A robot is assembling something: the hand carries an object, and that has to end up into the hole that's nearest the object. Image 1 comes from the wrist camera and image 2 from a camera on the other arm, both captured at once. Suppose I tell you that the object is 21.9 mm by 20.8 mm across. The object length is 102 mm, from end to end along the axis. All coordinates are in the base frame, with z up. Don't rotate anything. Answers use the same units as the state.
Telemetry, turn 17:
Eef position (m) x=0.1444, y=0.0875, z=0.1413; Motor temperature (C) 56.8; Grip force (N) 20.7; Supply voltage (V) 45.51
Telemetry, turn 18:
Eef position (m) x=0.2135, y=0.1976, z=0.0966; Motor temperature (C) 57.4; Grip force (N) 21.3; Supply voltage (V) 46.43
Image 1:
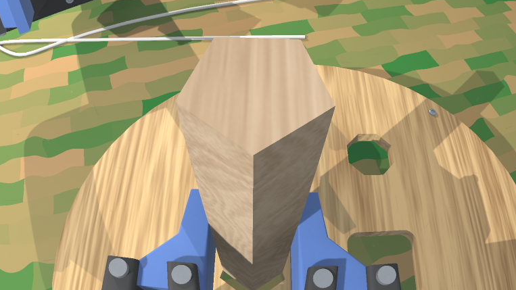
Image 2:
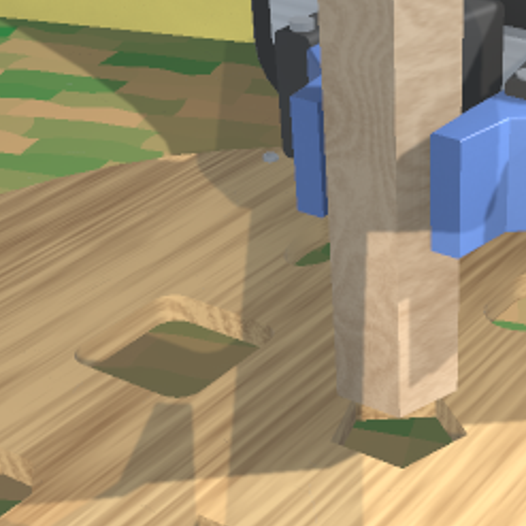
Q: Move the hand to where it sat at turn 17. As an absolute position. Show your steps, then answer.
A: Now at x=0.2135, y=0.1976, z=0.0966
Move by x=-0.0691, y=-0.1101, z=0.0447
x: 0.2135 - 0.0691 = 0.1444
y: 0.1976 - 0.1101 = 0.0875
z: 0.0966 + 0.0447 = 0.1413
Answer: x=0.1444, y=0.0875, z=0.1413

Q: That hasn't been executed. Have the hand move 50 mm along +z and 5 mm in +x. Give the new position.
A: x=0.2185, y=0.1976, z=0.1466

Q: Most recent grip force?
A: 21.3 N
